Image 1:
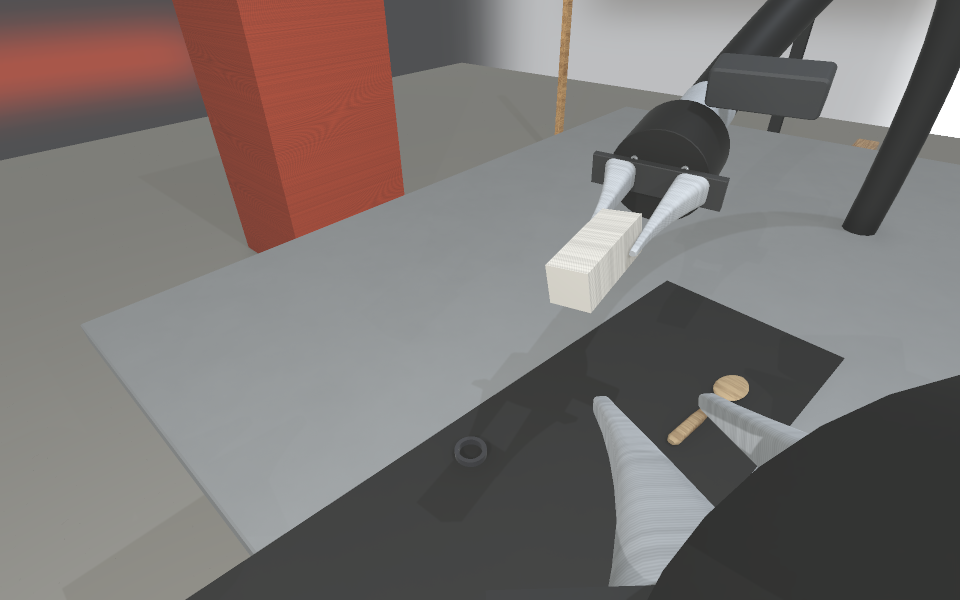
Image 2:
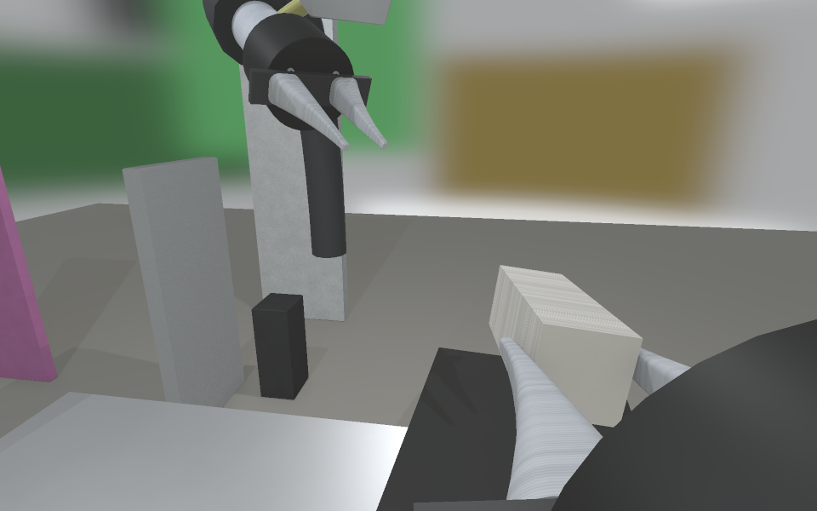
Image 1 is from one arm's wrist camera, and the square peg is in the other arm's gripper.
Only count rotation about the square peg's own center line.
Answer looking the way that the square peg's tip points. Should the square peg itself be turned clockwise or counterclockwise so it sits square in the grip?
Counterclockwise
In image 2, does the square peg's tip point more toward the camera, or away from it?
Away
